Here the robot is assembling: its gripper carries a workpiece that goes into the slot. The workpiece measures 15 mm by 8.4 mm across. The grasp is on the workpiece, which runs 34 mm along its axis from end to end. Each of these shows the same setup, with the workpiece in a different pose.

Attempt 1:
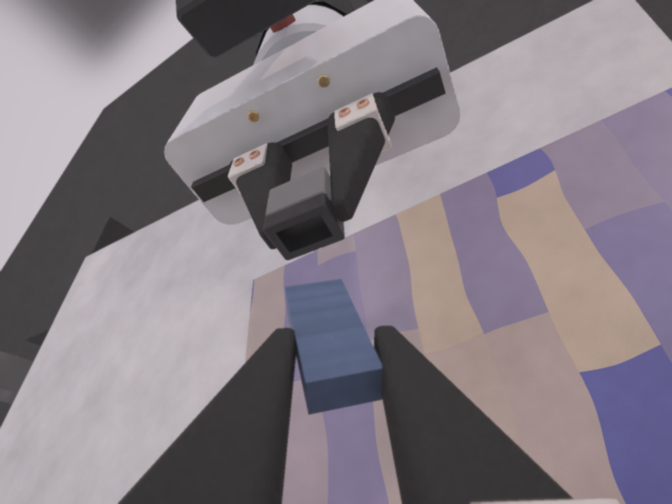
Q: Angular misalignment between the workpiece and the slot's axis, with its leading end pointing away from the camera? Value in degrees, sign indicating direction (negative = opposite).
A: 15

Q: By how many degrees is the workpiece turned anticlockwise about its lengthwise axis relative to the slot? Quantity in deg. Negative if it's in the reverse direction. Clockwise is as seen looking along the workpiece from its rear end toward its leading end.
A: -25

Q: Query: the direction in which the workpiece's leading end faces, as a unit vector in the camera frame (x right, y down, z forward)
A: [-0.22, -0.44, 0.87]

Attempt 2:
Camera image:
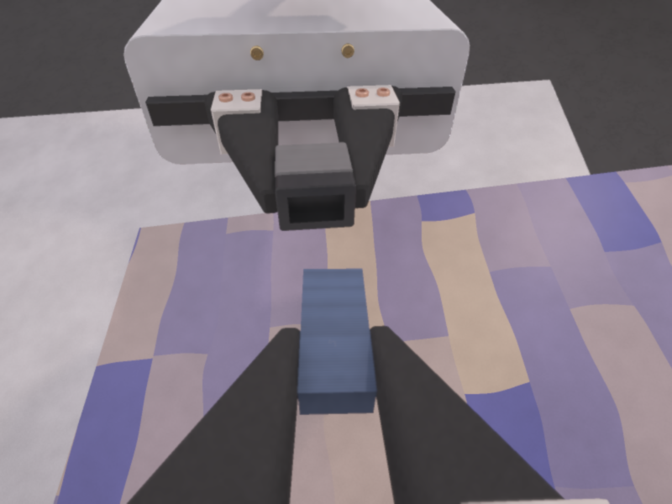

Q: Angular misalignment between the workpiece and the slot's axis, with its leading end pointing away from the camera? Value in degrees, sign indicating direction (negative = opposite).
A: 4

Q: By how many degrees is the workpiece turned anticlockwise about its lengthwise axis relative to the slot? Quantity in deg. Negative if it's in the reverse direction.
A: -1

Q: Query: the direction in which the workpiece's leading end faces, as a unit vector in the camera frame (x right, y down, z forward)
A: [-0.03, -0.66, 0.75]

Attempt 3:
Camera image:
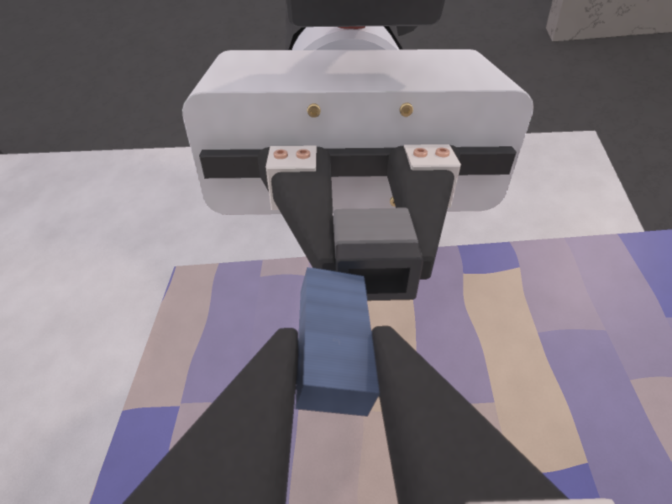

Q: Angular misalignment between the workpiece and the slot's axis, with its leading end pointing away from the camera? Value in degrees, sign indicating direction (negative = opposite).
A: 2

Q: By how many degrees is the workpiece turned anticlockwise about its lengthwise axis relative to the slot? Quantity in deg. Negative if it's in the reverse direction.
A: -14

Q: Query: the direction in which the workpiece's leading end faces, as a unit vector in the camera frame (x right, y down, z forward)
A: [-0.04, -0.61, 0.79]

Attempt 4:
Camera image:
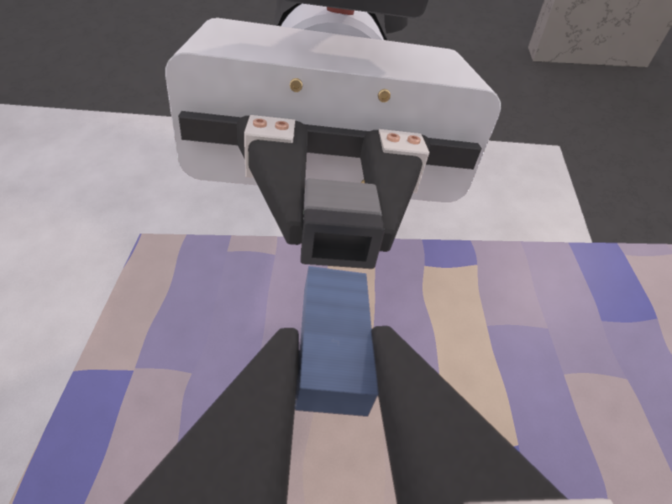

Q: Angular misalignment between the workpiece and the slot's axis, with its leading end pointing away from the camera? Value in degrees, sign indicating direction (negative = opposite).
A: 1

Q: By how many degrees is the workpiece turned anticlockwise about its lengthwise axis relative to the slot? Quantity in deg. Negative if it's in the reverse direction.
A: -3

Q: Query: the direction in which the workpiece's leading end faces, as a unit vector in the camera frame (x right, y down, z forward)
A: [-0.01, -0.64, 0.77]

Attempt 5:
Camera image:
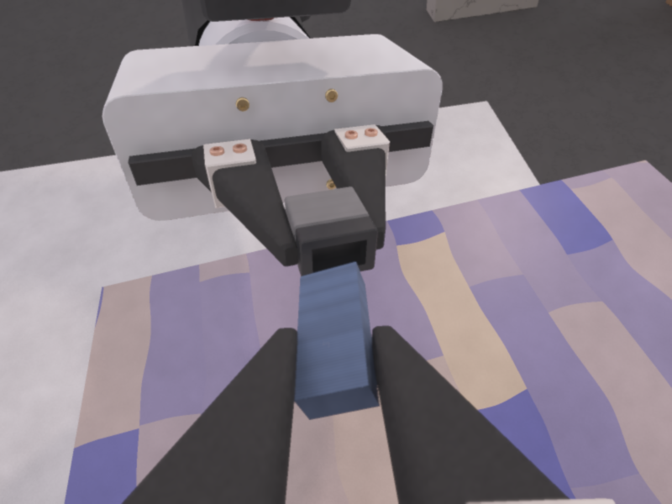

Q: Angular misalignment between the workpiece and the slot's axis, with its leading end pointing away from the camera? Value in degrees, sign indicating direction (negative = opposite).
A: 4

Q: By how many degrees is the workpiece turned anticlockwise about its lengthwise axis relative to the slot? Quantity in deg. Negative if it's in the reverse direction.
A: 19

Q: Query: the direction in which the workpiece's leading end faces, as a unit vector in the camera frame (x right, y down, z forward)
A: [-0.03, -0.66, 0.75]

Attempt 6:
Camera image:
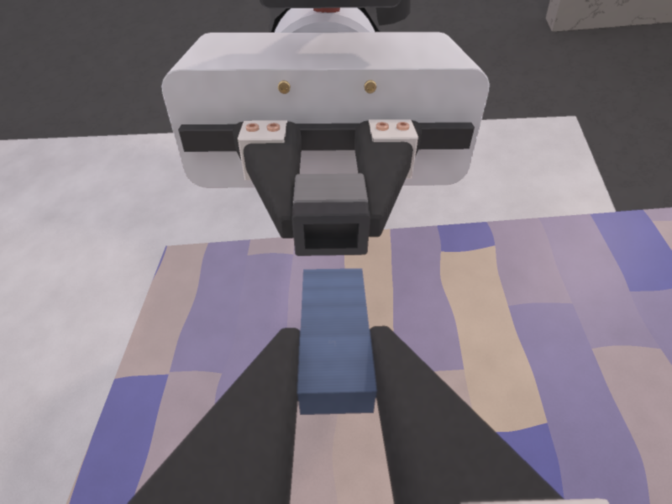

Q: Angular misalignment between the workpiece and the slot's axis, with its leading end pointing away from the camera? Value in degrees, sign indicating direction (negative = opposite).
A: 0

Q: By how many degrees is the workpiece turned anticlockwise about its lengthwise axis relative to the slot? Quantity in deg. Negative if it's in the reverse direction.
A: 0

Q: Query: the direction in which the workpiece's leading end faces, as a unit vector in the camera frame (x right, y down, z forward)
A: [-0.03, -0.66, 0.75]

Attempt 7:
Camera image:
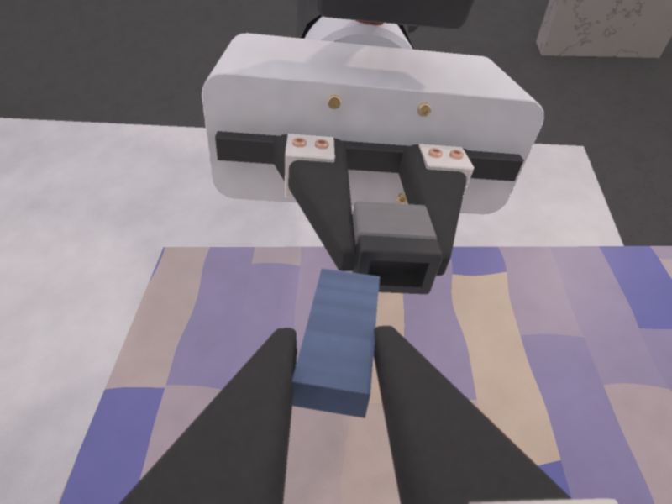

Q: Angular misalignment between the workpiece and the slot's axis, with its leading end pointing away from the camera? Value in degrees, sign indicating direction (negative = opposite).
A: 5

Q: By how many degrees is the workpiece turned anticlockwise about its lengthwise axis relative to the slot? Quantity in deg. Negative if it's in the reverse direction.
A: 1

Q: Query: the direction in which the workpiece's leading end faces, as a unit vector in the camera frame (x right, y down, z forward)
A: [0.14, -0.60, 0.79]

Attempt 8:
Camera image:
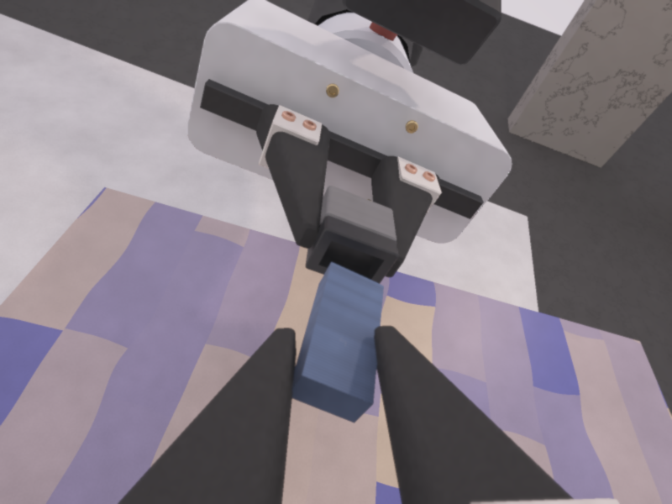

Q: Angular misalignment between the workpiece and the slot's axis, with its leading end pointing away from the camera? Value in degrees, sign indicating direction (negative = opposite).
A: 2

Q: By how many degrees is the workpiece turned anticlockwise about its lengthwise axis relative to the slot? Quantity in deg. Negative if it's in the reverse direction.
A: -1

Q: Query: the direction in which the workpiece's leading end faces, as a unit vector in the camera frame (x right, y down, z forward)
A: [0.15, -0.60, 0.79]
